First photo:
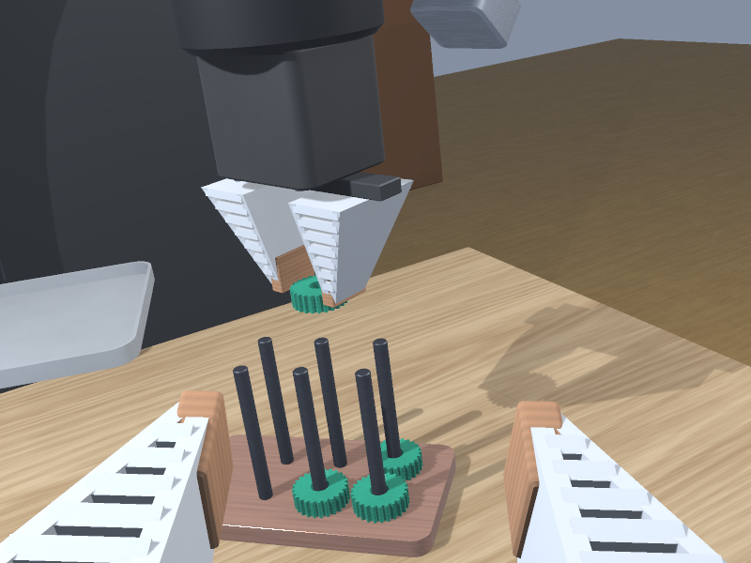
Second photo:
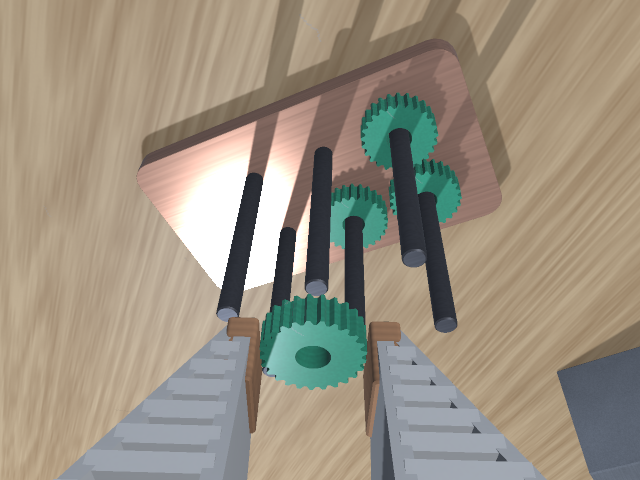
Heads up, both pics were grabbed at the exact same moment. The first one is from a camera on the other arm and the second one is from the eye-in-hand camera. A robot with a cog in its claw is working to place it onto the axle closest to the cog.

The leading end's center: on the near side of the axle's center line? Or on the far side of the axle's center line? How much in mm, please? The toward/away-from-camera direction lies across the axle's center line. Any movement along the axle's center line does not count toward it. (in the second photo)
3.2 mm to the near side

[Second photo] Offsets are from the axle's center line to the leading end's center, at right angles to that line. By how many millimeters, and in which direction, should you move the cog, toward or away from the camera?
3.2 mm away from the camera

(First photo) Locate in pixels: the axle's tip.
(320, 340)

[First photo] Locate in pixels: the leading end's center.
(320, 301)

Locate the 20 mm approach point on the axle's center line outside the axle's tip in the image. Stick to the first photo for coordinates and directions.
(313, 296)

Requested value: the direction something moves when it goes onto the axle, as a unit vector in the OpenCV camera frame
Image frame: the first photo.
[0.12, 0.92, 0.38]

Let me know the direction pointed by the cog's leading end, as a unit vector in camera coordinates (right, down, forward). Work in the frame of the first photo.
[0.10, 0.91, 0.39]

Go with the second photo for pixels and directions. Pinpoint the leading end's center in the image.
(313, 330)

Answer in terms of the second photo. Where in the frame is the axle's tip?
(316, 288)

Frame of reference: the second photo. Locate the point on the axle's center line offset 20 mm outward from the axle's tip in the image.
(313, 352)

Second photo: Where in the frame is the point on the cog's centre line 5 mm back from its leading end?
(313, 347)

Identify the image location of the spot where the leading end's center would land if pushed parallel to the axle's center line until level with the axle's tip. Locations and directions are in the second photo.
(316, 279)

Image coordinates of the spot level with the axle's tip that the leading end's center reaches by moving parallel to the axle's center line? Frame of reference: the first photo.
(326, 337)
